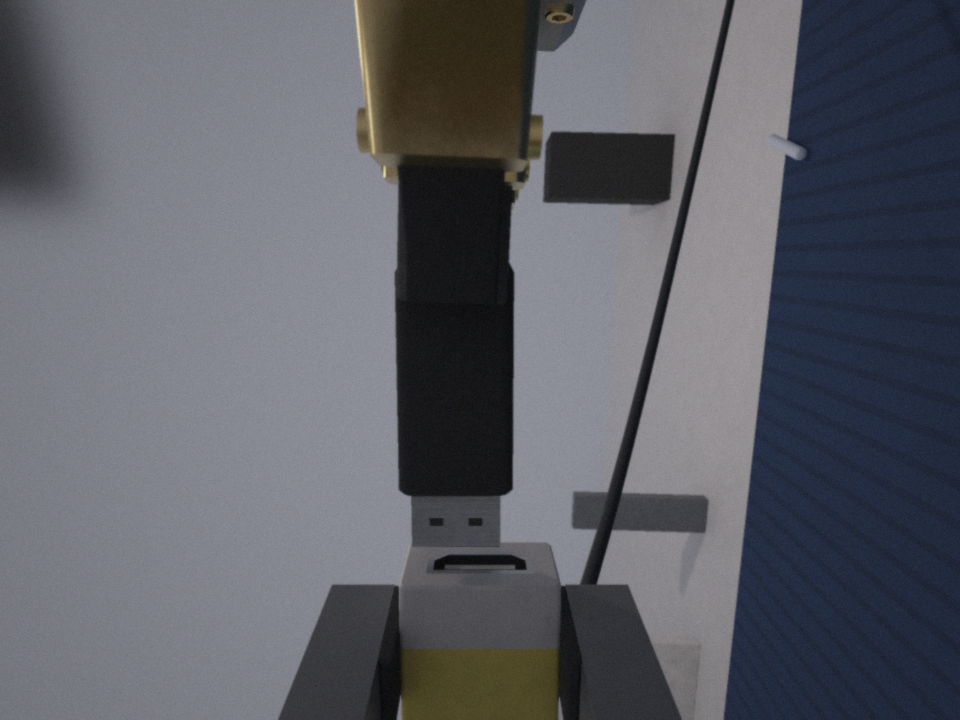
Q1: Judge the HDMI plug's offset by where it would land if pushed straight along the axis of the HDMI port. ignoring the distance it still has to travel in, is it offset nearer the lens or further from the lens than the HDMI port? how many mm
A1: further from the lens, 2.1 mm
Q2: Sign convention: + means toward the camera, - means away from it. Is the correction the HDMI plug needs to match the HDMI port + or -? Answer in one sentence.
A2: The correction is +.
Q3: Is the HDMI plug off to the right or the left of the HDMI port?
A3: It's off to the left.
